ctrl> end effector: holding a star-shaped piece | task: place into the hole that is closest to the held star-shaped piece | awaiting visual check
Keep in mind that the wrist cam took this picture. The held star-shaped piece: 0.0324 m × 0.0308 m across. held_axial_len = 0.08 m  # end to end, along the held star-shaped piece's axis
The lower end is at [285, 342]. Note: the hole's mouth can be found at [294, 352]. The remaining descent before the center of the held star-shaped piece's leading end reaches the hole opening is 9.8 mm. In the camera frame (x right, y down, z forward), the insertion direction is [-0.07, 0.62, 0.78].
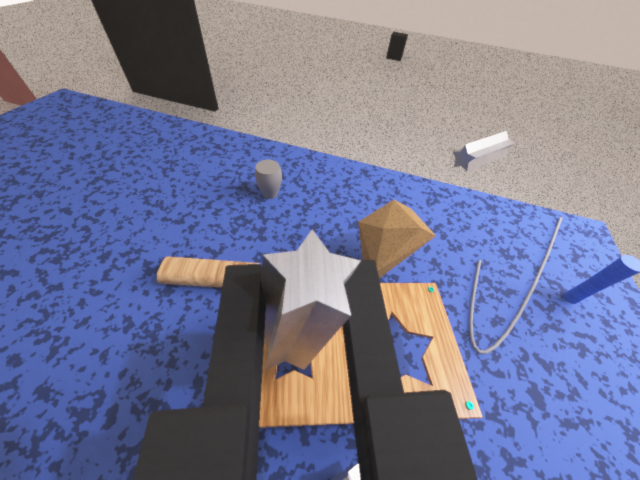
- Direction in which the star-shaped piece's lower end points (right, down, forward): [-0.22, 0.58, 0.78]
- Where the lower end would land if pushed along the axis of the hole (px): [285, 348]
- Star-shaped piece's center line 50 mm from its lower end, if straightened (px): [281, 302]

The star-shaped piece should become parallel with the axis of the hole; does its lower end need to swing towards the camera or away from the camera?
Towards

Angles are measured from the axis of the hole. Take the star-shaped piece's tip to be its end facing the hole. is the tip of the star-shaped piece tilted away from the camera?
yes

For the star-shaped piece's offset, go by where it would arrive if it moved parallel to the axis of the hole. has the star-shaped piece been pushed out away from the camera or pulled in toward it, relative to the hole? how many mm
pushed out away from the camera, 2.6 mm

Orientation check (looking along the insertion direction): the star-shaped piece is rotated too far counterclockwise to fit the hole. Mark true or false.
True

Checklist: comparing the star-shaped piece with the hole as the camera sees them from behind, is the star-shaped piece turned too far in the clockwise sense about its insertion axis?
No
